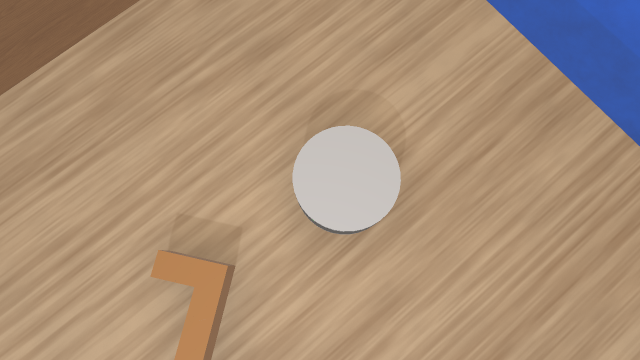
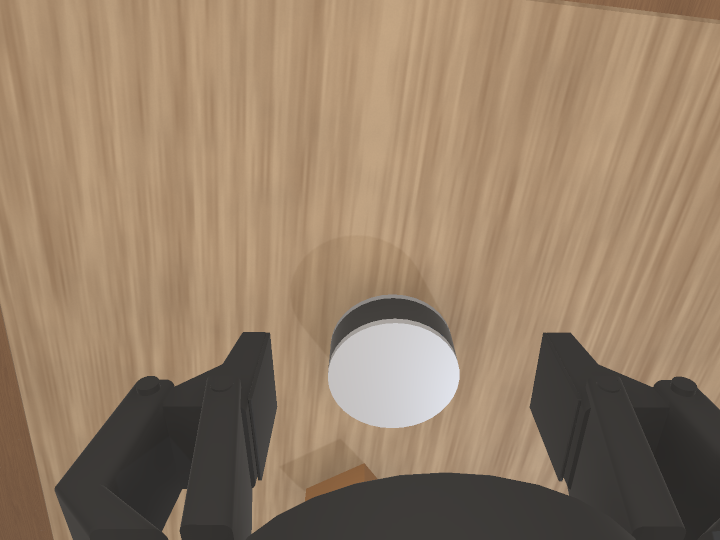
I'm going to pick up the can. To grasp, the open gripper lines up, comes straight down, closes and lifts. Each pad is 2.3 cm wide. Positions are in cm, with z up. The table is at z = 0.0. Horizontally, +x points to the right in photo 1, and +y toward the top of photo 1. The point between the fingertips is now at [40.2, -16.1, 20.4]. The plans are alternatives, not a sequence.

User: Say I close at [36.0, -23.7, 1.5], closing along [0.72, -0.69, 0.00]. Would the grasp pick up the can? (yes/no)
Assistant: no

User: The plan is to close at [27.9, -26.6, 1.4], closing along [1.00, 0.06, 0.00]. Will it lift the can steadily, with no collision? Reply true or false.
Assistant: false

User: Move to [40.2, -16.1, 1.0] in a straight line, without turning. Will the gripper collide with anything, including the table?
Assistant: No.

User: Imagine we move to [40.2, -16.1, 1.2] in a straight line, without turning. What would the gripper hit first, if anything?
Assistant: Nothing
